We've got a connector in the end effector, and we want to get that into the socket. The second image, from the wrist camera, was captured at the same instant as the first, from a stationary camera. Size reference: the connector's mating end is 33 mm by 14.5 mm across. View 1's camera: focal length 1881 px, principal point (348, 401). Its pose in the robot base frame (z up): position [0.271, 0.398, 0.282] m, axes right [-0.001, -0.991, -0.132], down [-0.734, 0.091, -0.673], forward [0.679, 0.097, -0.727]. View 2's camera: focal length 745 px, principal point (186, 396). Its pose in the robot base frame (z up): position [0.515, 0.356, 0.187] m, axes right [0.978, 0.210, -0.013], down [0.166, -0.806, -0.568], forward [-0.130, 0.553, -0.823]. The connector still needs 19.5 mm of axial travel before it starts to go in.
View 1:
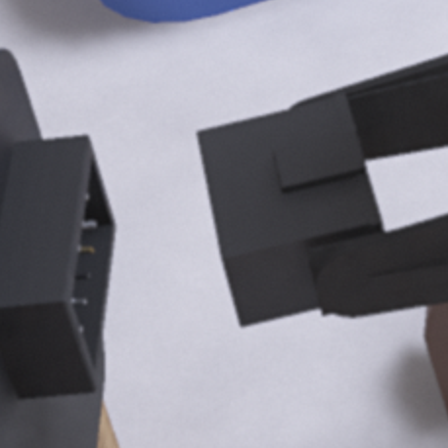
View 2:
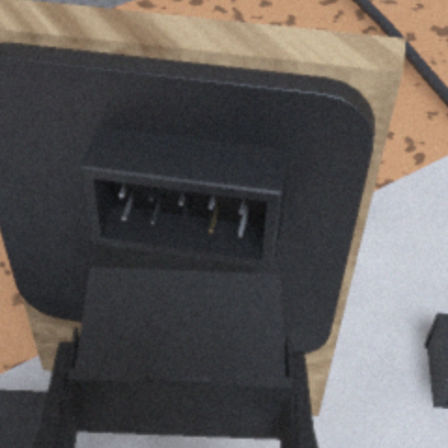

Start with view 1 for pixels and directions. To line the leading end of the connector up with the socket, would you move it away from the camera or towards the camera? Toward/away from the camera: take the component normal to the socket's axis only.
towards
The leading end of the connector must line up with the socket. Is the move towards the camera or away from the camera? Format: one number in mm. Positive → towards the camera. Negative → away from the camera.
+4.1
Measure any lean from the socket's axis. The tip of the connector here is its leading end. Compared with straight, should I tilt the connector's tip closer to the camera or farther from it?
Farther from the camera.
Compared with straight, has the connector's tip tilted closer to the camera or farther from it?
Closer to the camera.
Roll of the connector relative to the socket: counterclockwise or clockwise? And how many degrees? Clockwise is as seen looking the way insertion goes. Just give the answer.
clockwise, 2 degrees
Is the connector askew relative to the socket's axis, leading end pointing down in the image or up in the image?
down
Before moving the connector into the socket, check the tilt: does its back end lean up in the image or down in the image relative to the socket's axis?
up
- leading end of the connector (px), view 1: (217, 227)
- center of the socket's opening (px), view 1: (93, 260)
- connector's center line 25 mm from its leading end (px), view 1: (370, 190)
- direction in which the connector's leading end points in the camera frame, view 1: [-0.97, 0.23, -0.01]
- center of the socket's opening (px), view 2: (179, 220)
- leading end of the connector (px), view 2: (184, 298)
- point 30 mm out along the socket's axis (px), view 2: (142, 336)
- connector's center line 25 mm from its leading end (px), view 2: (179, 411)
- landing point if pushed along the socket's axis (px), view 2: (205, 225)
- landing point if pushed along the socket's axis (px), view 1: (96, 239)
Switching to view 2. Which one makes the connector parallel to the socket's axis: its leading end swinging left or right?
right
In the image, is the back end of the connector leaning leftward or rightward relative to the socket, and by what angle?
Rightward, 10°
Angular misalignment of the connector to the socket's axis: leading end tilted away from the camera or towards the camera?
away
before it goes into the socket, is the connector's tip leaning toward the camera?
no
